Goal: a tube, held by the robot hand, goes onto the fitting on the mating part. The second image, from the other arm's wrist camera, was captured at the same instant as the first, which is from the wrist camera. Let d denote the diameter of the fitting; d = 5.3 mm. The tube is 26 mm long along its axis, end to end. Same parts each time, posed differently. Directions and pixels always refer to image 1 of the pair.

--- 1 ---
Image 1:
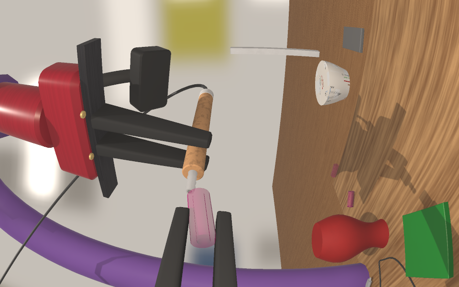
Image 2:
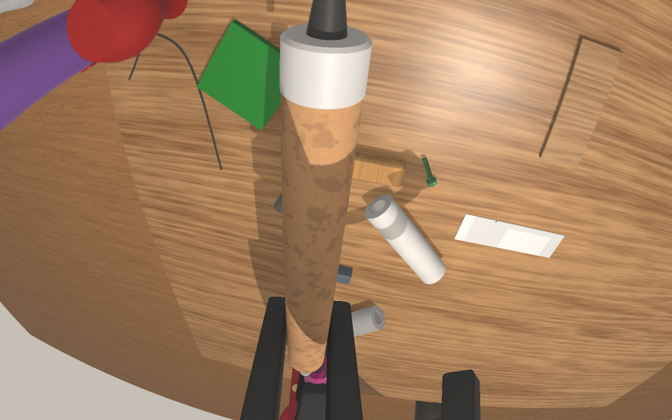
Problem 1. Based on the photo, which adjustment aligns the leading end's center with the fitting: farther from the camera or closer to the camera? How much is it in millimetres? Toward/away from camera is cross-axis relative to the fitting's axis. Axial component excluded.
5.1 mm farther
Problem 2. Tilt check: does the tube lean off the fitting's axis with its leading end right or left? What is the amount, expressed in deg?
10° left
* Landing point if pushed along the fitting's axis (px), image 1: [199, 185]
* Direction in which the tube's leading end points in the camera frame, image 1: [-0.15, -0.59, 0.80]

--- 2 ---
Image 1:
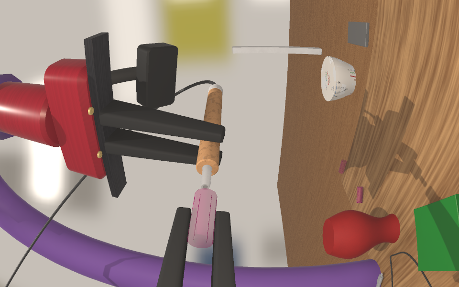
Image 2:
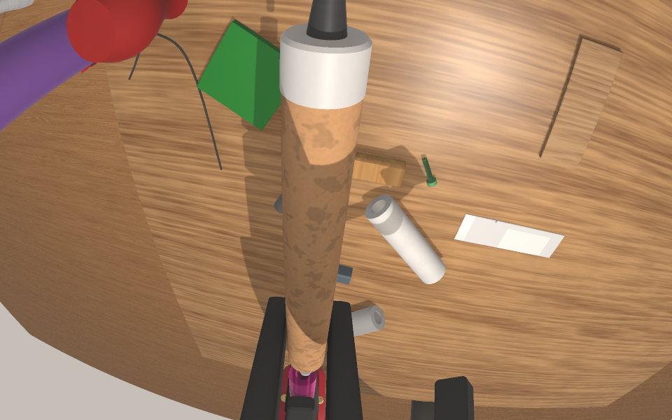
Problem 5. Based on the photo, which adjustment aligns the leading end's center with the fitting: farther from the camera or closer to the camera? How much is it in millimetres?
1.0 mm closer
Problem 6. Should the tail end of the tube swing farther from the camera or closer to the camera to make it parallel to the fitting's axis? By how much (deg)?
0°
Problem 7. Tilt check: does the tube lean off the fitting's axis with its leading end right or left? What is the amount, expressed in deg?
2° right
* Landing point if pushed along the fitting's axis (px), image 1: [206, 188]
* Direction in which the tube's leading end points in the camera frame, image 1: [0.04, -0.57, 0.82]

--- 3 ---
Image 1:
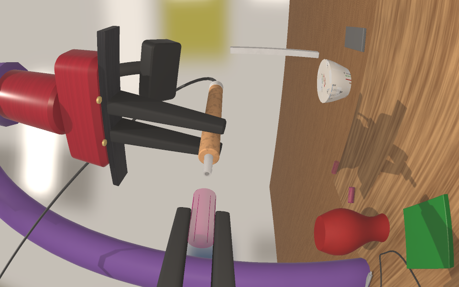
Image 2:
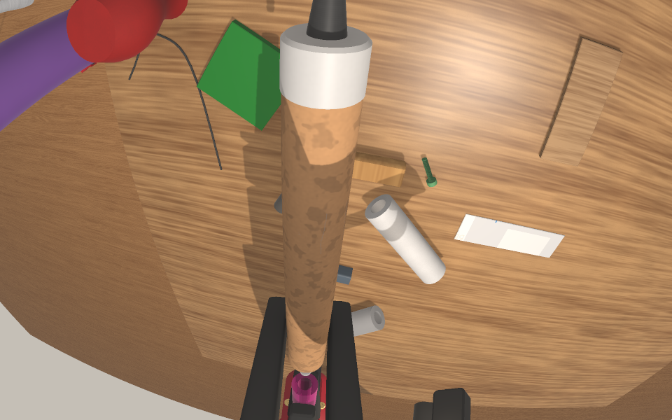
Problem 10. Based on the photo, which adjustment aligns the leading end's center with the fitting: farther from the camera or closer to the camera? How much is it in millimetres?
0.0 mm
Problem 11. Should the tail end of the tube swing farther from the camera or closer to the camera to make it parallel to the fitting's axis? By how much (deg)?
0°
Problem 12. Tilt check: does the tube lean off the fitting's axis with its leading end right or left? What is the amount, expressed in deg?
0°
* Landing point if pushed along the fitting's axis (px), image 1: [207, 173]
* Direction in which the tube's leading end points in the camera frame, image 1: [0.01, -0.57, 0.82]

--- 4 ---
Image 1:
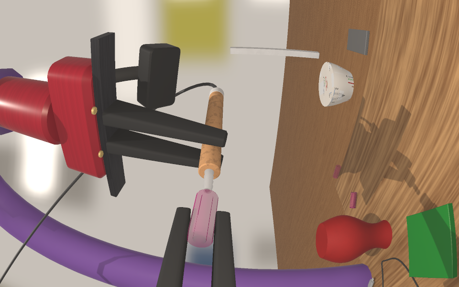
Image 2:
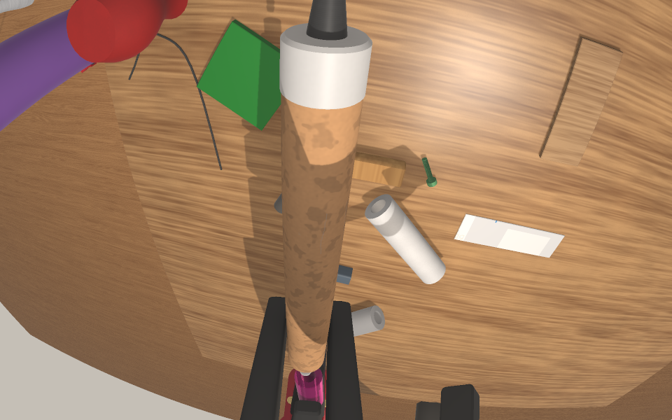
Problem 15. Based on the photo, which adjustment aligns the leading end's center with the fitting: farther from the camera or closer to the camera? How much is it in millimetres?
1.2 mm farther
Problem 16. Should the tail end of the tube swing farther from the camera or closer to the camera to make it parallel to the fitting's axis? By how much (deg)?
5° farther
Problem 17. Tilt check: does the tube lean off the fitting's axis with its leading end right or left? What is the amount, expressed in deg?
4° right
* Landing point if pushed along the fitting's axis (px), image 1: [207, 189]
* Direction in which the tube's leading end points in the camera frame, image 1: [0.07, -0.50, 0.86]

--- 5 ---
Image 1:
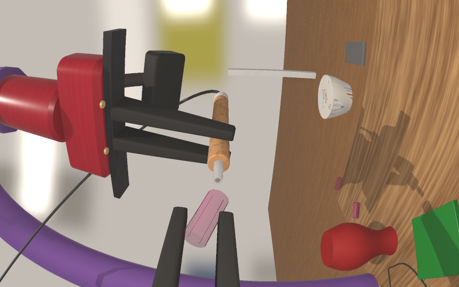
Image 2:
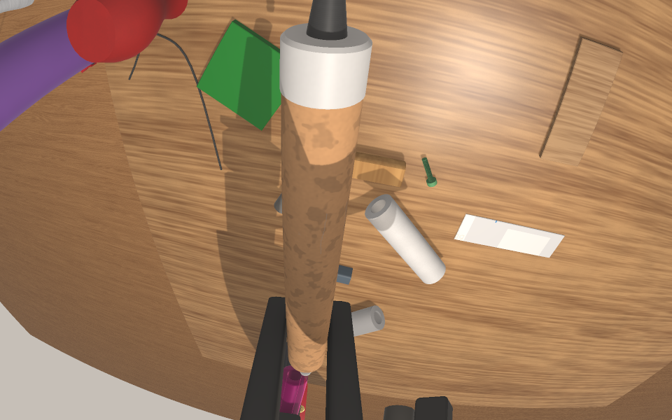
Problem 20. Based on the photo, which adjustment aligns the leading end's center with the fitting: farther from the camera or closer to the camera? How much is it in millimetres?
4.3 mm closer
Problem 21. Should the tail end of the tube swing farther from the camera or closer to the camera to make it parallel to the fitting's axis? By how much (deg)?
6° closer
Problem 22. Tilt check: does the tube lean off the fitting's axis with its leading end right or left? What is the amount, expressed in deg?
21° right
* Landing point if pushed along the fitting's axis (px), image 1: [218, 187]
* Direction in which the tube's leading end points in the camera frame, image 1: [0.36, -0.53, 0.77]

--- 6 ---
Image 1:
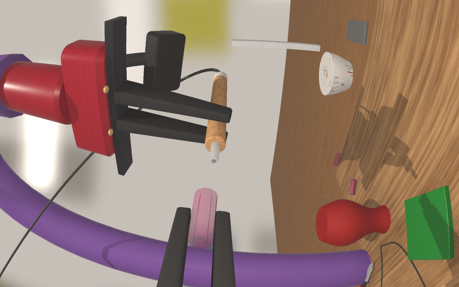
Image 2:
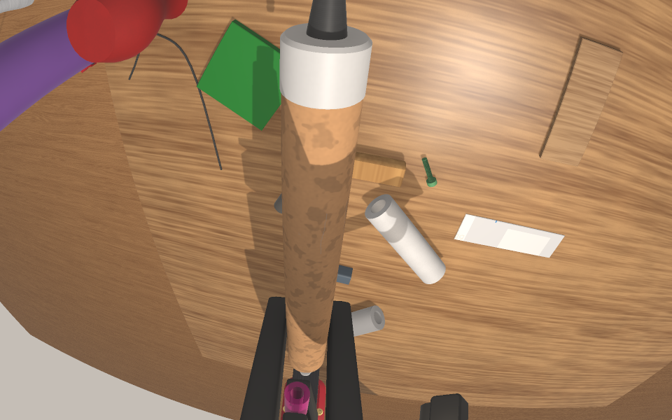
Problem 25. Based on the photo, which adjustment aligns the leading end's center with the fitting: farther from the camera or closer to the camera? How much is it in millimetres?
2.9 mm closer
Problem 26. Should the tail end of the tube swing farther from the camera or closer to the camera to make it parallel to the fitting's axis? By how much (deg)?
1° closer
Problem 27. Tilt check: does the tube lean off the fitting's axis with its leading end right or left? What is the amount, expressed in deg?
2° right
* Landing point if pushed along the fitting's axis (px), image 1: [209, 164]
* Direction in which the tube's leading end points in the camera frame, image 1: [0.05, -0.61, 0.79]
